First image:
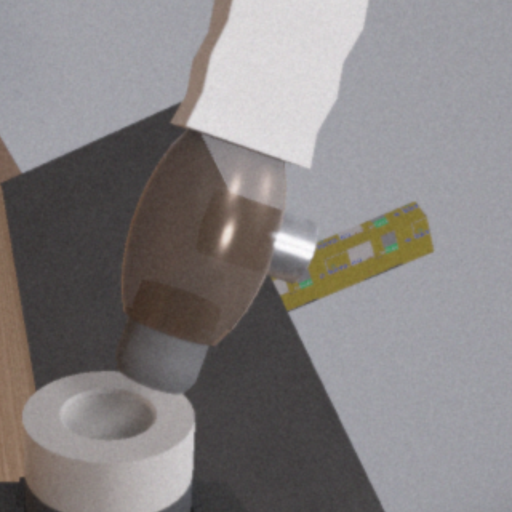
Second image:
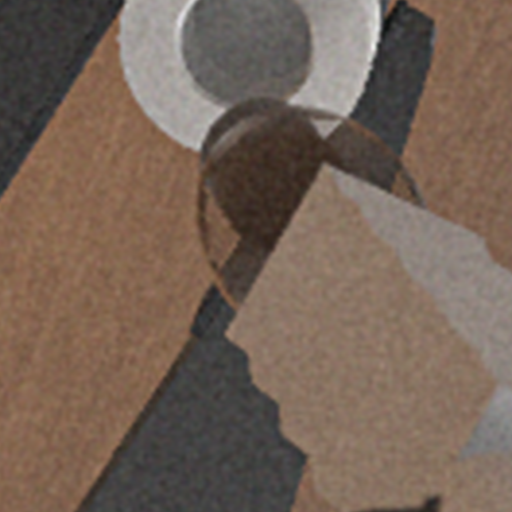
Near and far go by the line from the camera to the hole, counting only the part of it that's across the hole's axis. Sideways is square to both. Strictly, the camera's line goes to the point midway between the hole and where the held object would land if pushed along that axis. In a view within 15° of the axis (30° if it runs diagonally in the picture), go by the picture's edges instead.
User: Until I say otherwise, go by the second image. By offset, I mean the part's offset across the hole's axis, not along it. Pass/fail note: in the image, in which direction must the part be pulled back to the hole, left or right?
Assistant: Left

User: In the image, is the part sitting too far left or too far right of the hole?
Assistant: Right

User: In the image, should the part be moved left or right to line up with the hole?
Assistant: Left

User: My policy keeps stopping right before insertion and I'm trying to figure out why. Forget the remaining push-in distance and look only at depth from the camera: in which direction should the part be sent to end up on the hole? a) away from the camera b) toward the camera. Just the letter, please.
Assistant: b

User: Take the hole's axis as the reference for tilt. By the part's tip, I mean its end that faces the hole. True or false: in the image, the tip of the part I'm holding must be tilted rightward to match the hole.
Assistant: True

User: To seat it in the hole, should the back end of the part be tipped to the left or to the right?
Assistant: left
